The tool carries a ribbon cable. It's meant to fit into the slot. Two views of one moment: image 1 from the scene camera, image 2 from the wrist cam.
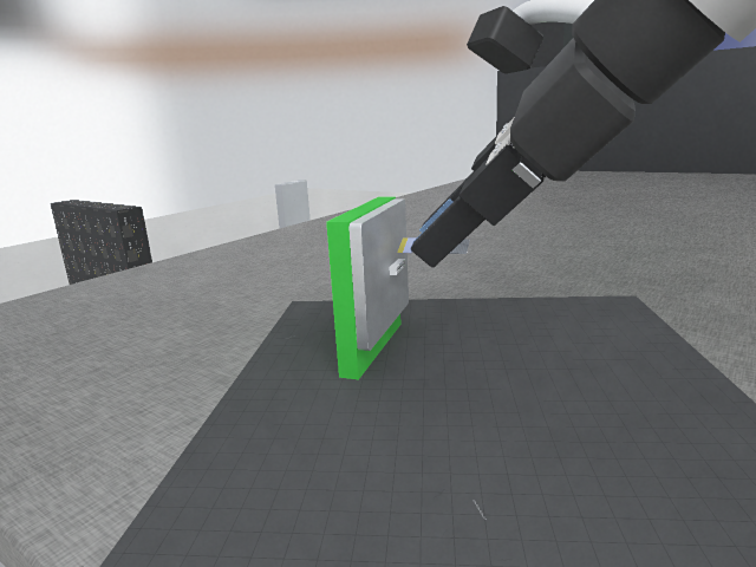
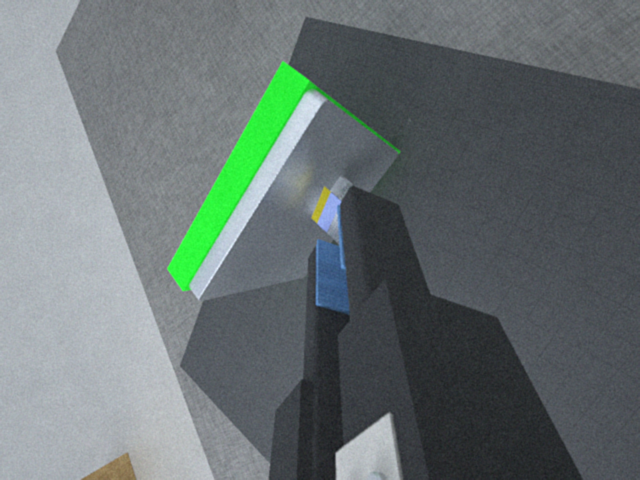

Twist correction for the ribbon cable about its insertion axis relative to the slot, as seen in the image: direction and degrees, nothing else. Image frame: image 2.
clockwise 22°
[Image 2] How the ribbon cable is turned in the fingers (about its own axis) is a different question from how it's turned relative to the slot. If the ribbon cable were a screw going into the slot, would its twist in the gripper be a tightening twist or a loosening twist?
It would be a loosening twist of 6 degrees.
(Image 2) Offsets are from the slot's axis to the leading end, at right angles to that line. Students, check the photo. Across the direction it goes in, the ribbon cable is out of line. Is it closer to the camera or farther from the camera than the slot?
Closer
